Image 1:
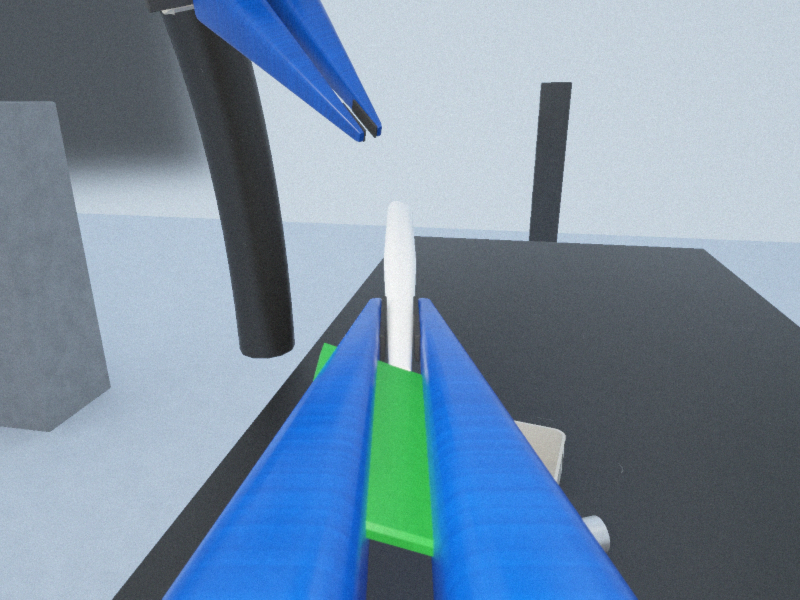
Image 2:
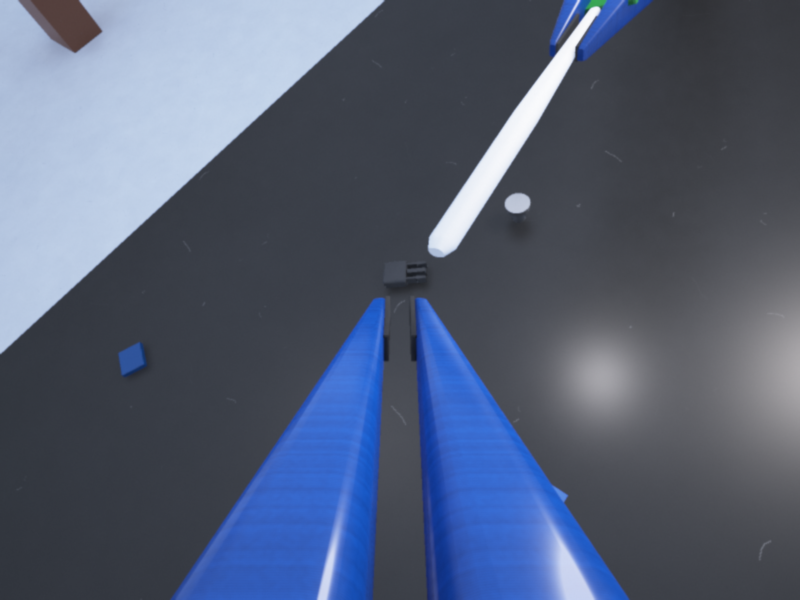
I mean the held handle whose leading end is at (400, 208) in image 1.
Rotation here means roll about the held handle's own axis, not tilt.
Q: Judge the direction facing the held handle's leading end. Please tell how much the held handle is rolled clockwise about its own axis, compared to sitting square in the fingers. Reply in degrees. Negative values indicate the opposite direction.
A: -21
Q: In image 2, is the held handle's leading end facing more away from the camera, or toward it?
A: toward
